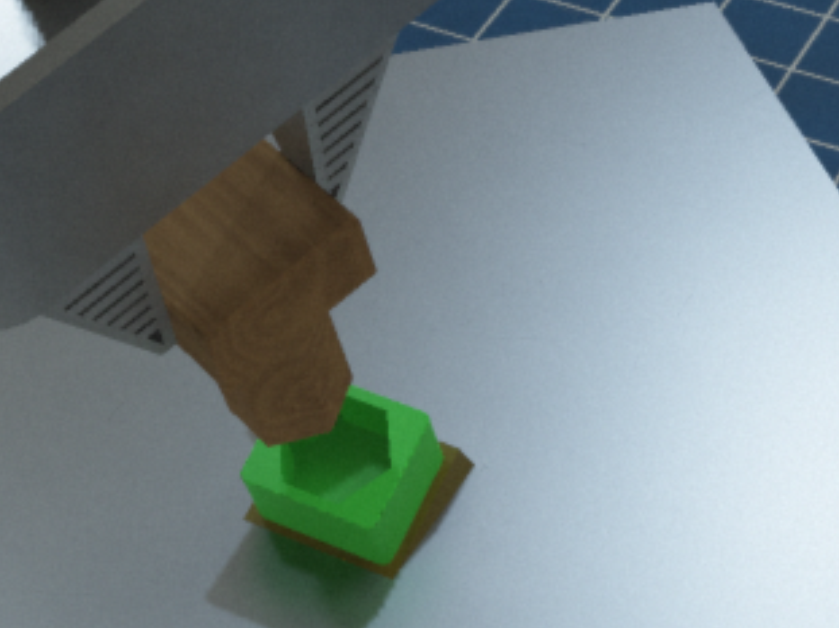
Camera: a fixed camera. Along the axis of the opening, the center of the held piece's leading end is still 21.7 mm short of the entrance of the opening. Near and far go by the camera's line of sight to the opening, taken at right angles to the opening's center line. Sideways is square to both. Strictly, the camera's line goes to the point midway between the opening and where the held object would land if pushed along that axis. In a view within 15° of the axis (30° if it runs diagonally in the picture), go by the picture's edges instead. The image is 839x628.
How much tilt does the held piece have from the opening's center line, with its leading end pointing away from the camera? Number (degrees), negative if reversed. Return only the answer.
-6
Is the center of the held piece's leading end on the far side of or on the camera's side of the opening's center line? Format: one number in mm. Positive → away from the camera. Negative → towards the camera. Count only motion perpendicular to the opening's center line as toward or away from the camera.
6
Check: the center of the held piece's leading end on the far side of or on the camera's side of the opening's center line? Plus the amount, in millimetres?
Far side, 6 mm
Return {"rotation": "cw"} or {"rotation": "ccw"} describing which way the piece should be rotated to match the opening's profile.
{"rotation": "ccw"}
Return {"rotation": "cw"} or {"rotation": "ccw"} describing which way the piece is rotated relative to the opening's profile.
{"rotation": "cw"}
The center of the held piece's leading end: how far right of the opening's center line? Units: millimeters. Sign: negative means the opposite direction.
-5
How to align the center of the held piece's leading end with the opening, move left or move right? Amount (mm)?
Right, 5 mm
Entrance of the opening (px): [334, 446]
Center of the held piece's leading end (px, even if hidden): [292, 396]
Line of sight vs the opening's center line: 28°
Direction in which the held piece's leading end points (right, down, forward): [0.24, 0.56, 0.79]
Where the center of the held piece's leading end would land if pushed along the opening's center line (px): [309, 433]
